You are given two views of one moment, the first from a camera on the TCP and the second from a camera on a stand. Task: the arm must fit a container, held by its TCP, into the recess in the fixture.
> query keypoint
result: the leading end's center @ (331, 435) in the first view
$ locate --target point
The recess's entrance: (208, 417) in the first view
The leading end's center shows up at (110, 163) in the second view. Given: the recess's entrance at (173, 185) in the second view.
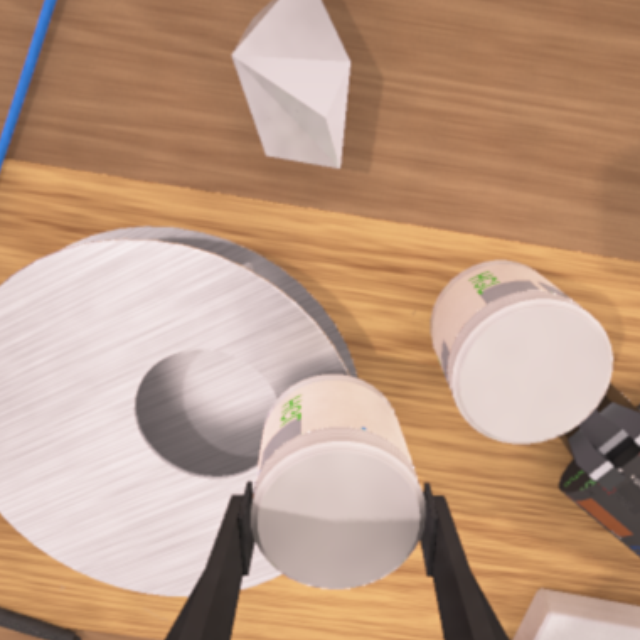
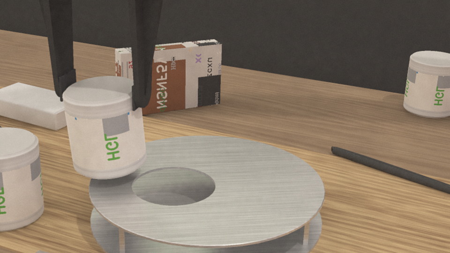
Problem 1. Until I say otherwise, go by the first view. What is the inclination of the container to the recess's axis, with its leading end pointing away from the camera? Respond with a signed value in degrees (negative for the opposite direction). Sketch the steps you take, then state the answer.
Leading end at (331, 435)
50 mm back along its center line: (338, 518)
If it were straight, that would be at (327, 528)
The difference has a component of 11.0 px towards the camera
At about 3.01 px/mm, that's 11.0 / 3.01 = 3.7 mm
Its rear end leans asin(3.7 / 50) = 4° that way, so its leading end points away from the camera
So: 4

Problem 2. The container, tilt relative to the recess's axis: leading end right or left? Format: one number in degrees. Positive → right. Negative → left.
-3
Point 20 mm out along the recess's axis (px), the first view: (194, 446)
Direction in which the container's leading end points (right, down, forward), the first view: [-0.05, -0.37, 0.93]
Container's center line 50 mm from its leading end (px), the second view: (101, 91)
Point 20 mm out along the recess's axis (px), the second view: (173, 156)
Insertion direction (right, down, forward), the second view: [-0.03, 0.92, 0.38]
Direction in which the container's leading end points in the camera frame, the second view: [0.05, 0.91, 0.42]
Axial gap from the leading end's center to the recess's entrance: 7.2 mm
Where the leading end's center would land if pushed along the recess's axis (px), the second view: (111, 172)
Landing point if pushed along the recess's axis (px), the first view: (331, 425)

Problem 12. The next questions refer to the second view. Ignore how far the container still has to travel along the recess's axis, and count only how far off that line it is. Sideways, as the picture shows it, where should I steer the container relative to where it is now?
Further right

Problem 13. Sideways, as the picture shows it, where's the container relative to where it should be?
Too far left
